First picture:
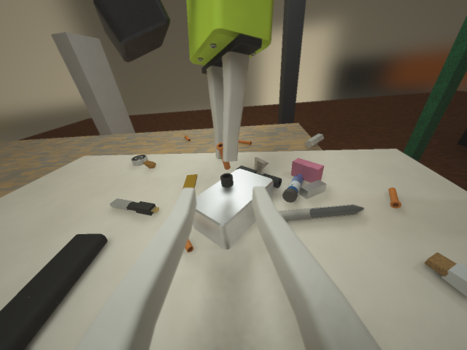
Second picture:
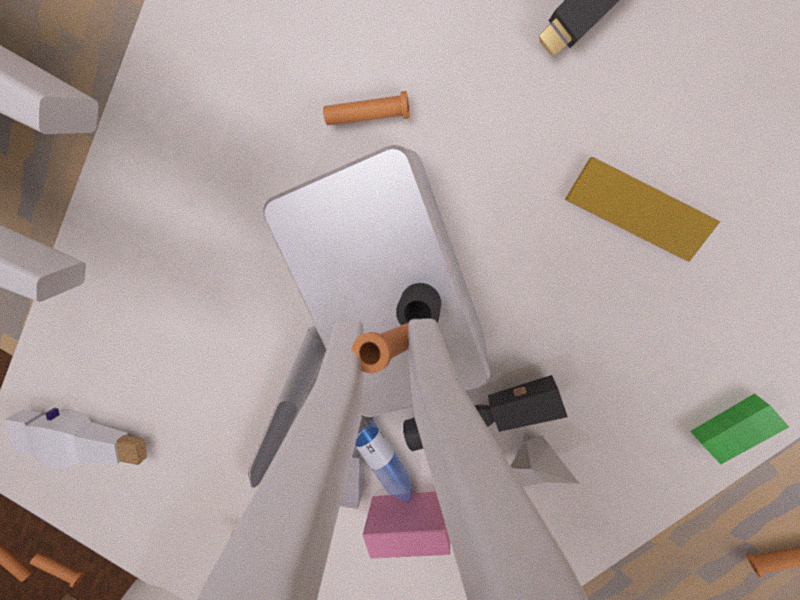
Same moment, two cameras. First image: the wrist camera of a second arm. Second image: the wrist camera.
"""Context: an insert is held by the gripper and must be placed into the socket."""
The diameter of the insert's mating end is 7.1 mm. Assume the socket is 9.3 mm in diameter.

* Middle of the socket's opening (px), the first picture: (226, 176)
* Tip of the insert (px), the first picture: (227, 167)
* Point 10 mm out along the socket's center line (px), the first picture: (225, 168)
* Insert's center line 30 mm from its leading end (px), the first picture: (221, 147)
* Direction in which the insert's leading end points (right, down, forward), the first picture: [0.19, 0.63, 0.75]
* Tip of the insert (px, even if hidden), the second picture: (413, 333)
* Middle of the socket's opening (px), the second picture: (417, 313)
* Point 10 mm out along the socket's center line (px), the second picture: (414, 324)
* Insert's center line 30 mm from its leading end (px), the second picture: (374, 351)
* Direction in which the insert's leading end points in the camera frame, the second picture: [0.34, -0.07, 0.94]
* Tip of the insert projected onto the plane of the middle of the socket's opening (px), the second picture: (417, 320)
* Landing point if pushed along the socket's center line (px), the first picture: (228, 175)
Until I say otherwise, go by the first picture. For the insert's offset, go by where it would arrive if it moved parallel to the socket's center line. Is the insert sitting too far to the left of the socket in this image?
No
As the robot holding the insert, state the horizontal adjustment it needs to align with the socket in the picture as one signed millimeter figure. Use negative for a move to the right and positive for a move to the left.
+2.3 mm
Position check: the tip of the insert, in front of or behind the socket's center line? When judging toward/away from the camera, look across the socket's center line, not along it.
Behind
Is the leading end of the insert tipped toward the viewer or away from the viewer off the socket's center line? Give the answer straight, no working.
Away
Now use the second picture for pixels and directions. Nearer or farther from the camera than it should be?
farther
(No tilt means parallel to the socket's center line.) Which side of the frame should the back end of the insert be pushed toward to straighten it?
Right
